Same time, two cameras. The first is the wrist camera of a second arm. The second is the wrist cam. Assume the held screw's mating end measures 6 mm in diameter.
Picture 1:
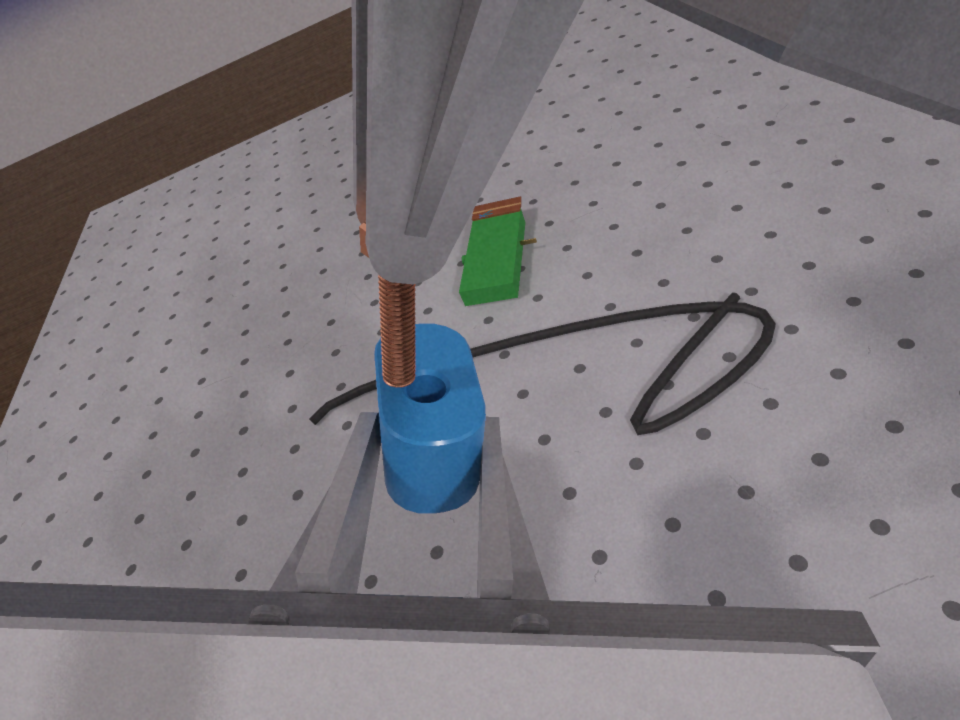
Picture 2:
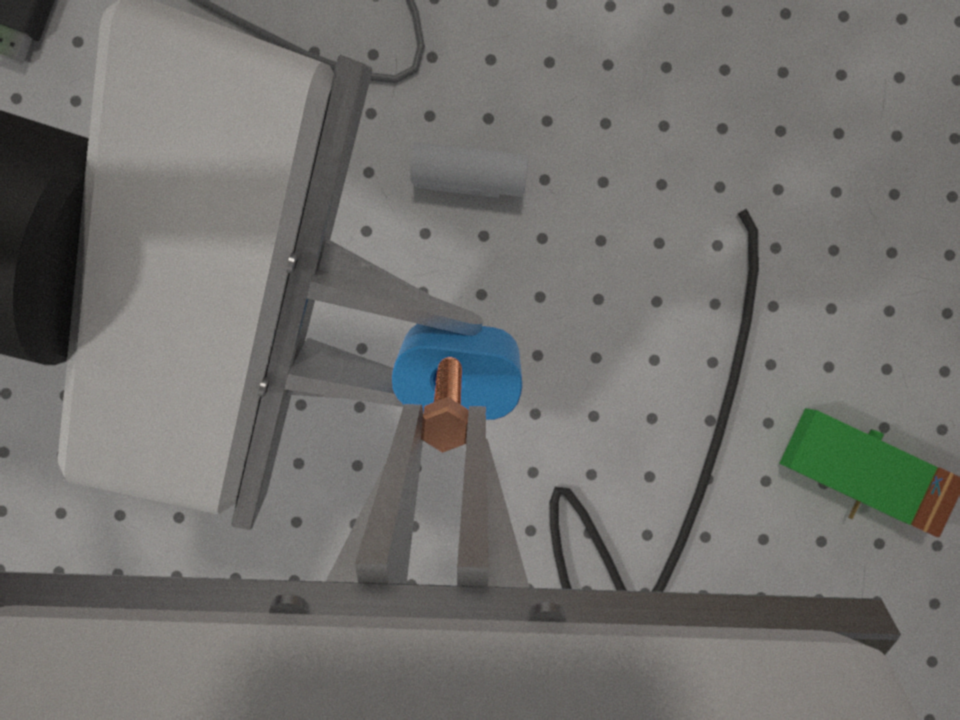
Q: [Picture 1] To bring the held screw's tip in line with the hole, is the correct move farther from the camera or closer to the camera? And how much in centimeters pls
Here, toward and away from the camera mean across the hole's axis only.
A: farther, 0.01 cm
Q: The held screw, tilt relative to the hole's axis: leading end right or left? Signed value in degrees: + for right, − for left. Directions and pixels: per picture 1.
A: -1
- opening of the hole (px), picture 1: (426, 385)
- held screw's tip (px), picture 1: (399, 377)
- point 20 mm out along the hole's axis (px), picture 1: (425, 296)
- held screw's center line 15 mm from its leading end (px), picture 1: (397, 308)
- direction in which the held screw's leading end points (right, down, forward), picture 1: [-0.07, 0.78, 0.62]
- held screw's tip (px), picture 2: (450, 367)
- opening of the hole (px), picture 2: (447, 381)
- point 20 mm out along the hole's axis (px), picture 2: (441, 418)
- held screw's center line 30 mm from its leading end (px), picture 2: (445, 430)
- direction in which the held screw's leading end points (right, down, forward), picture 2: [-0.02, -0.40, 0.92]
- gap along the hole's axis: 0.23 cm
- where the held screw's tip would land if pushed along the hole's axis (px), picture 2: (450, 364)
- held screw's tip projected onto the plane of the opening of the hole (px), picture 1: (399, 386)
